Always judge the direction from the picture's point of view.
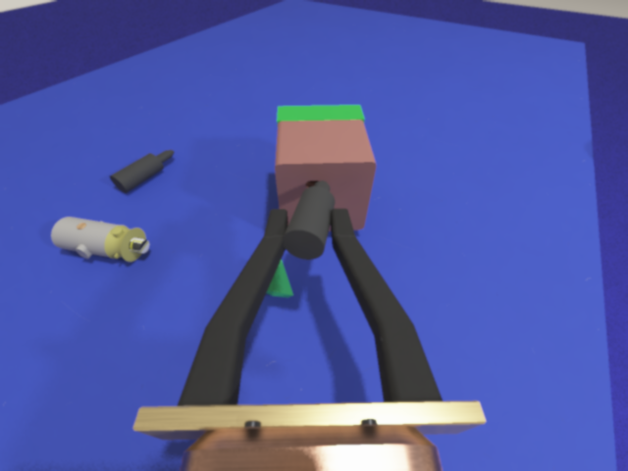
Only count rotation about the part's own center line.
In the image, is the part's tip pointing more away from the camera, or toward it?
away
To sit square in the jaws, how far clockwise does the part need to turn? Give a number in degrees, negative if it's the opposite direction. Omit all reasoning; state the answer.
-13
